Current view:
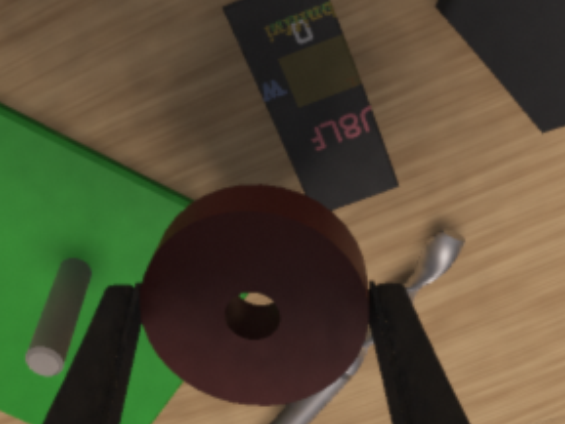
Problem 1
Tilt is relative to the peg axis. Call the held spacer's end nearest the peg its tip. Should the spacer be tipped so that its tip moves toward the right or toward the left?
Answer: Its tip should move toward the left.
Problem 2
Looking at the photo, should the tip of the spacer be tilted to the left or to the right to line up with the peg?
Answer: To the left.
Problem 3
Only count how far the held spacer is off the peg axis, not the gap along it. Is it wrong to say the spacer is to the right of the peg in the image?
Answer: No
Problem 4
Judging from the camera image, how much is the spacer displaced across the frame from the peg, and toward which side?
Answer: 28.5 mm toward the right
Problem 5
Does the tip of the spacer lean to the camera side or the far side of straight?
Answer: It leans to the far side, by 4°.
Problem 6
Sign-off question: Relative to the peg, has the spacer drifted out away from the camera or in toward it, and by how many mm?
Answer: In toward the camera, 27.2 mm
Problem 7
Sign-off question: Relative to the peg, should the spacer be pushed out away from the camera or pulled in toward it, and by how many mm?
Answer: Out away from the camera, 27.2 mm
